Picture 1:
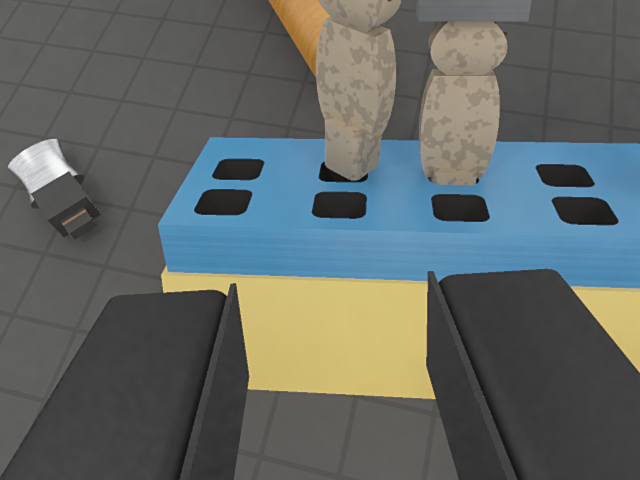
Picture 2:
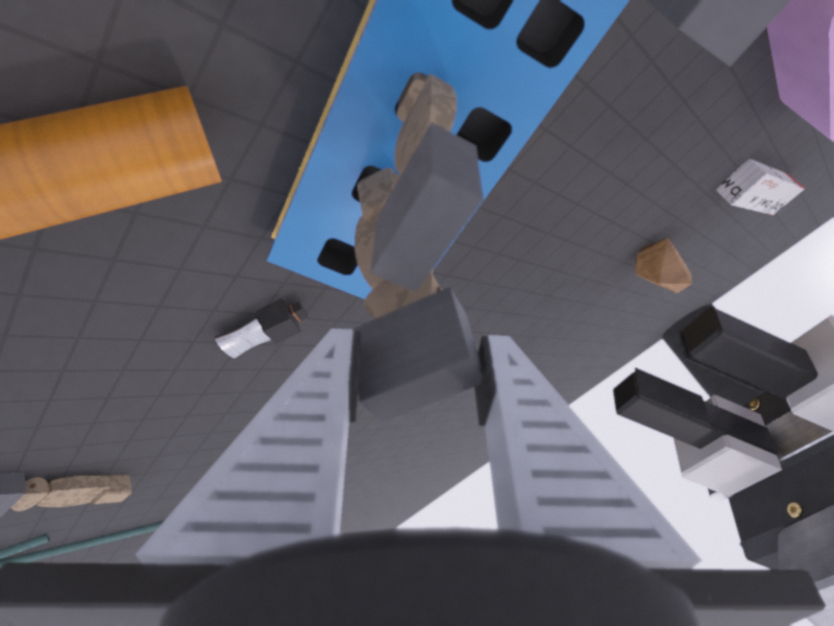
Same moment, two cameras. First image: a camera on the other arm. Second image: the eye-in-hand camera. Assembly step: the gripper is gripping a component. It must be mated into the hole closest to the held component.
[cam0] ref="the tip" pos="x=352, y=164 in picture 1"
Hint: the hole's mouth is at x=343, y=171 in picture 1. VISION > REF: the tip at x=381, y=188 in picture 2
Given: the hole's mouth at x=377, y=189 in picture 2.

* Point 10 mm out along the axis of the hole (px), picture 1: x=343, y=139
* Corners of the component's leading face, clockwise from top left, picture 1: x=323, y=165, x=349, y=147, x=381, y=163, x=355, y=182
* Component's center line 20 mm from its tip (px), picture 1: x=354, y=103
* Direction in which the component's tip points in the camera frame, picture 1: [0.01, 0.72, 0.70]
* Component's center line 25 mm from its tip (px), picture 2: x=392, y=239
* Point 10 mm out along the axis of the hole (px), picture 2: x=375, y=206
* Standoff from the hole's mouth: 2.4 mm
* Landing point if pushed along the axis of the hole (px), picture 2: x=382, y=184
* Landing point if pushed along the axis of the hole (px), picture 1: x=352, y=172

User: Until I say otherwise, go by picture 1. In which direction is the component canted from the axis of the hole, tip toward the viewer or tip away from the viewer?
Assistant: Away

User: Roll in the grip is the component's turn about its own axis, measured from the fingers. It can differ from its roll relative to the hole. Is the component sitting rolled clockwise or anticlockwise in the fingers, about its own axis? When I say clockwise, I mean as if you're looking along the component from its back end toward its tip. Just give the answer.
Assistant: Anticlockwise

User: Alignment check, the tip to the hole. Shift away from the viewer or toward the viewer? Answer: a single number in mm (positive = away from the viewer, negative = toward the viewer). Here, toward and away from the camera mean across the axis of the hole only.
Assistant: 0.7

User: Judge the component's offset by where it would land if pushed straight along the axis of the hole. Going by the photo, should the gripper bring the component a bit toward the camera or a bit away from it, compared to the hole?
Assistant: A bit away from the camera, 0.7 mm.

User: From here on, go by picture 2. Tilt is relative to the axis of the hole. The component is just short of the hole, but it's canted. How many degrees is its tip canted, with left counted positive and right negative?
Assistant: +11°

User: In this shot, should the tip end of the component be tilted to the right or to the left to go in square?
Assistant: It should be tilted to the right.
